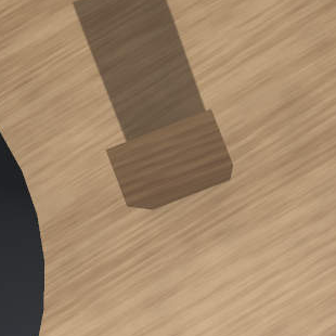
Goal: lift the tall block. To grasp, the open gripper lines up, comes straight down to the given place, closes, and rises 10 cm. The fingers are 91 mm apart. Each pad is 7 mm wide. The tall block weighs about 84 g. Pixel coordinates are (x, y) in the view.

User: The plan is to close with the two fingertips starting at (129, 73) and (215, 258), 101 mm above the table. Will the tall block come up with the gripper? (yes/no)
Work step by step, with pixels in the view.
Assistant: Way in: clear.
The fingers overlap it by 5 mm from their tips.
Width at the pads: 26 mm
Once gripped, the pads press on it head-on.
Weight: about 84 g
Center of mass: (177, 167), 2 mm horizontally from the middle of where it's gripped
The pads can hold that.
Answer: yes
